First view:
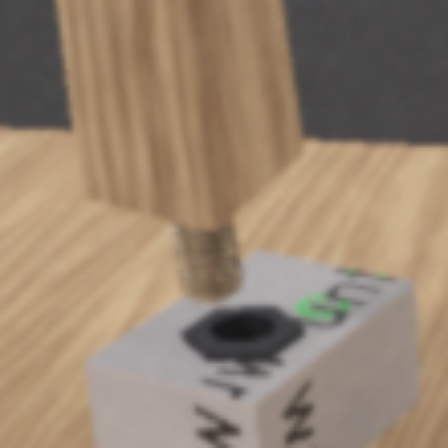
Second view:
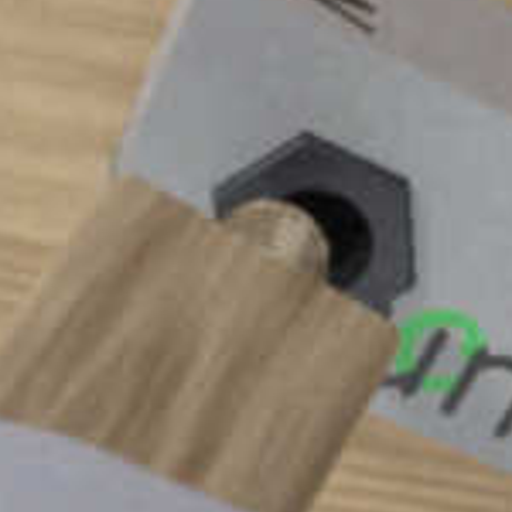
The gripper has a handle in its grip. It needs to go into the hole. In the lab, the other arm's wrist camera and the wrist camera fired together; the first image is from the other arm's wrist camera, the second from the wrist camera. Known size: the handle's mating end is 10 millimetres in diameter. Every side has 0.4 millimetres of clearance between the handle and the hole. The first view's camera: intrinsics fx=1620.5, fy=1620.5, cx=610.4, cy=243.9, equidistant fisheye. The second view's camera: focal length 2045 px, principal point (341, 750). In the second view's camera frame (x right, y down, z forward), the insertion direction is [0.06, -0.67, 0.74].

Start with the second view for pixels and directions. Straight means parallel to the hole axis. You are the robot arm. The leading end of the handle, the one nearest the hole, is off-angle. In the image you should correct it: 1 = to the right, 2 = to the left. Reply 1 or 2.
2
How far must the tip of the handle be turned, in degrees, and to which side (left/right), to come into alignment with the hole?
11 degrees, left
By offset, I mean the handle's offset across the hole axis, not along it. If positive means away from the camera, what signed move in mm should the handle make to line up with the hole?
+3 mm
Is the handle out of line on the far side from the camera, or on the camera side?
On the camera side, 3 mm.
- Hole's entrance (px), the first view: (242, 328)
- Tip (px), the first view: (212, 286)
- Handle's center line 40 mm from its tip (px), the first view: (177, 53)
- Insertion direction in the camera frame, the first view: [-0.02, 0.92, 0.38]
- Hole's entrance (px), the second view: (314, 243)
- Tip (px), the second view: (274, 251)
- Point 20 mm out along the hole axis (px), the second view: (297, 363)
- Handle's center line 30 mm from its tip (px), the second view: (161, 436)
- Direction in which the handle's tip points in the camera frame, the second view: [0.26, -0.63, 0.73]
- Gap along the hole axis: 8 mm
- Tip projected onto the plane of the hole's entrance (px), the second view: (283, 204)
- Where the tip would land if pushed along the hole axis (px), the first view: (216, 335)
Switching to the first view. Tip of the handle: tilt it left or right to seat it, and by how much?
Left by 4°
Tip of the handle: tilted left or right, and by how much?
Right by 4°
